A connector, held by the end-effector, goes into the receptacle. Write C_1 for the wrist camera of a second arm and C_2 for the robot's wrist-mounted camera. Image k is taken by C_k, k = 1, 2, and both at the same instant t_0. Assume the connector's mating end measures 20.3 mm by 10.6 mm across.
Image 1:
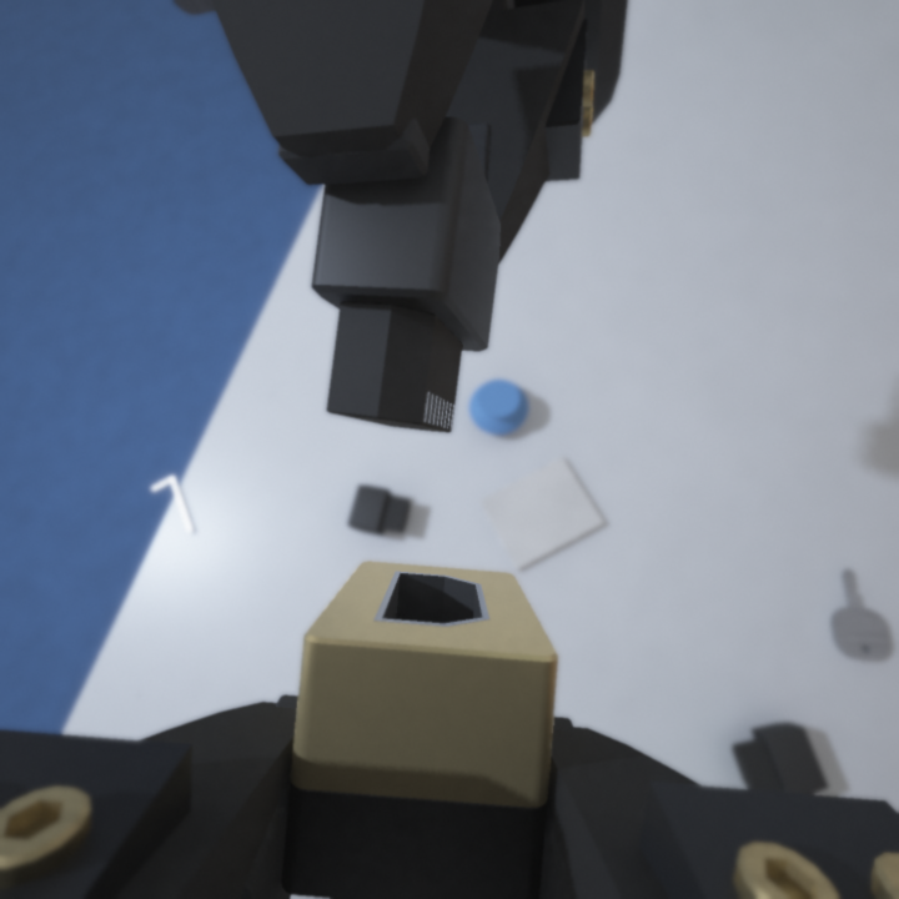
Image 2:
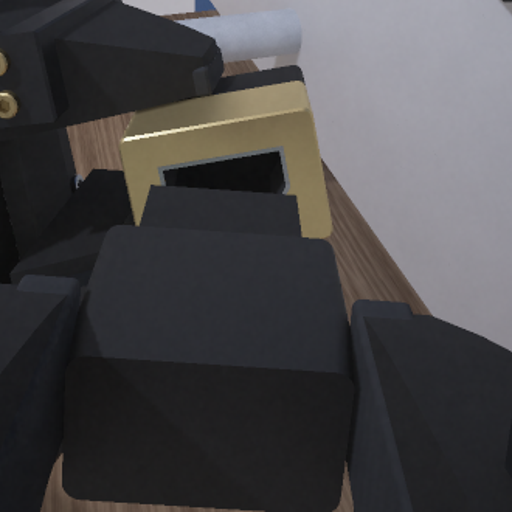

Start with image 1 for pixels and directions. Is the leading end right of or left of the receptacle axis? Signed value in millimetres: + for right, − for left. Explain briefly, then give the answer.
Leading end at (399, 425), receptacle at (435, 595)
Gap along the axis ≈ 21.5 mm
Pushed straight in, it lands at (385, 589)
Its miss has a component of 50.5 px left
Scale that way ≈ 7.75 px/mm
Offset = 50.5 / 7.75 = 6.5 mm
=> -6.5

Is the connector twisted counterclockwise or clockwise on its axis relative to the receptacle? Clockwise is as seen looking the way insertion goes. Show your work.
Across its leading end, its midline runs from (362, 420) to (438, 429)
Matched to the receptacle, that would run from (359, 420) to (439, 430)
So it's rolled about 15° clockwise
=> clockwise

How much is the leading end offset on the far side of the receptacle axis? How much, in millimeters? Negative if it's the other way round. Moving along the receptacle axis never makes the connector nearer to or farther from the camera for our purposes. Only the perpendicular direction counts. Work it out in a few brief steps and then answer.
Image 1: leading end at (399, 425), receptacle at (435, 595)
Image 2: leading end at (221, 223), receptacle at (226, 189)
Let g be the gap along the axis, d the offset away from image 1's camera, and s the offset to the right in image 1
s ≈ -6.5 mm
In image 1 it looks 21.0 mm out along the axis: 0.96 g + 0.27 d + 0.01 s = 21.0
In image 2 it looks -0.4 mm across the axis (right is positive): 0.96 d + 0.3 s = -0.4
Solving: g = 21.5 mm, d = 1.6 mm
=> 1.6

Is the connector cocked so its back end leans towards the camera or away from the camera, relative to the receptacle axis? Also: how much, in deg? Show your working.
Leading end at (399, 425)
30 mm back along its center line: (428, 199)
If it were straight, that would be at (419, 198)
The difference has a component of 0.8 px towards the camera
At about 3.81 px/mm, that's 0.8 / 3.81 = 0.2 mm
Its back end leans asin(0.2 / 30) = 0° that way
=> 0 deg

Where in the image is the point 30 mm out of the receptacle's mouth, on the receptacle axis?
(455, 363)

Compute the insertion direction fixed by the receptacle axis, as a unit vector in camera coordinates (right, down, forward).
[-0.08, 1.00, -0.01]

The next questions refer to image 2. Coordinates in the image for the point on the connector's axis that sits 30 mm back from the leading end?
(207, 418)

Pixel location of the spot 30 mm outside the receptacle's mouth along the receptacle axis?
(218, 309)

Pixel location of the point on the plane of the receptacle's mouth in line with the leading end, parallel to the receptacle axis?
(226, 153)
